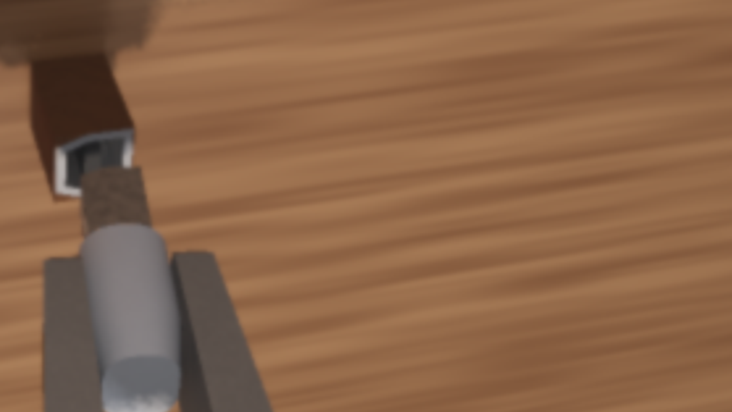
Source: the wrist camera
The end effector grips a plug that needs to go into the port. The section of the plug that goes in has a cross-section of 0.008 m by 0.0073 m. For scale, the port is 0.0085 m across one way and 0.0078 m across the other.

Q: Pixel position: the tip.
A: (109, 189)
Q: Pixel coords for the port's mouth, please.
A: (94, 165)
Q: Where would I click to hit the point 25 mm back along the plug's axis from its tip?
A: (134, 351)
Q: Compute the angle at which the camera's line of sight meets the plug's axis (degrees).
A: 44.2°
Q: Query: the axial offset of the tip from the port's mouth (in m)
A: 0.0083 m
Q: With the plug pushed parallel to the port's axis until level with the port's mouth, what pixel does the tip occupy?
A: (93, 147)
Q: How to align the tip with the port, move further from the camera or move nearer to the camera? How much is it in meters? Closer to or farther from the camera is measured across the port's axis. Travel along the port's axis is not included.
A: Further, 0.0030 m
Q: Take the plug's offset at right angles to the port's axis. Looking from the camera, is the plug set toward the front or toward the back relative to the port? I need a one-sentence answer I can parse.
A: It is set toward the front.
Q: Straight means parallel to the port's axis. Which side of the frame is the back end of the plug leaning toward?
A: Left
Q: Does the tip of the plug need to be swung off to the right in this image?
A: No.
